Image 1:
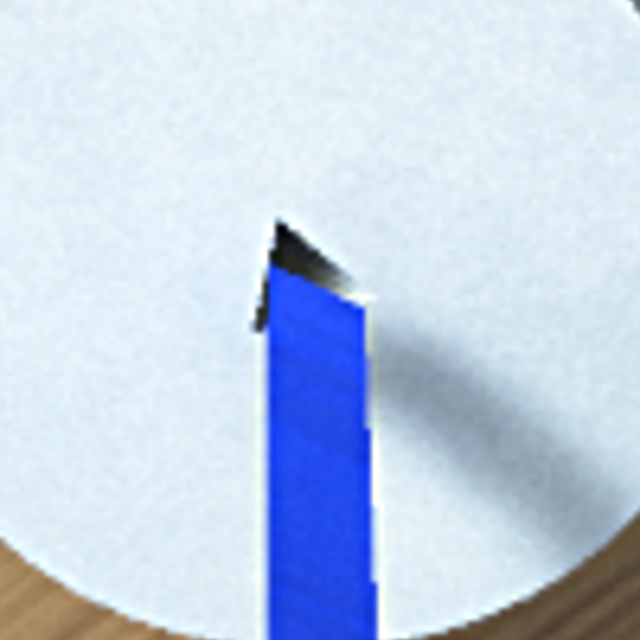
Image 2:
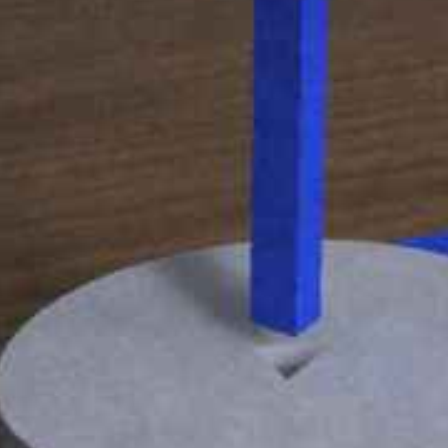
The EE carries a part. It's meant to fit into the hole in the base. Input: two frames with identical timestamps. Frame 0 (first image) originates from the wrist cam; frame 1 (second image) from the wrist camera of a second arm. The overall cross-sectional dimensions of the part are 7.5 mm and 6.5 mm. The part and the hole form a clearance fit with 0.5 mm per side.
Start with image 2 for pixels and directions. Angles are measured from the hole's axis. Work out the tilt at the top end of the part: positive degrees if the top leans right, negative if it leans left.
+3.5°
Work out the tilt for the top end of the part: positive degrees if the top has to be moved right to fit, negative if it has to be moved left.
-3.5°
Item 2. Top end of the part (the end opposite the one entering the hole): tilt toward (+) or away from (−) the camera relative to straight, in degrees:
-10.4°
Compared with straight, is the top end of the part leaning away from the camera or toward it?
Away
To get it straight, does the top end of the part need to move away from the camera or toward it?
Toward
